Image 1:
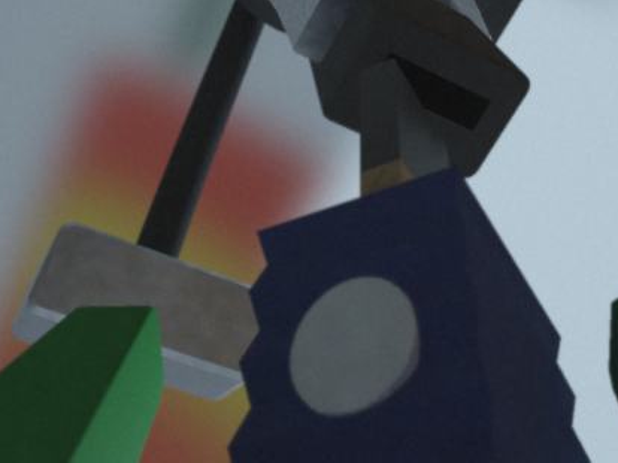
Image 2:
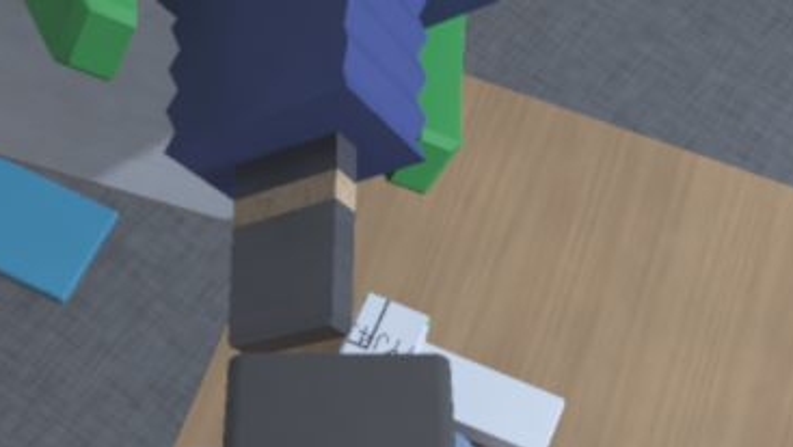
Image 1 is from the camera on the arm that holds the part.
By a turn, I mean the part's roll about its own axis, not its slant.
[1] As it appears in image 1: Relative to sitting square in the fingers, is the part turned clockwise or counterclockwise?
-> Counterclockwise

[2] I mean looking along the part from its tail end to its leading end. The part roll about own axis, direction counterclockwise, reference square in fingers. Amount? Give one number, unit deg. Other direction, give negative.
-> 24

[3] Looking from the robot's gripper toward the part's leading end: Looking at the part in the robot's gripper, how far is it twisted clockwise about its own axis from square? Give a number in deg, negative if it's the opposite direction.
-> -24
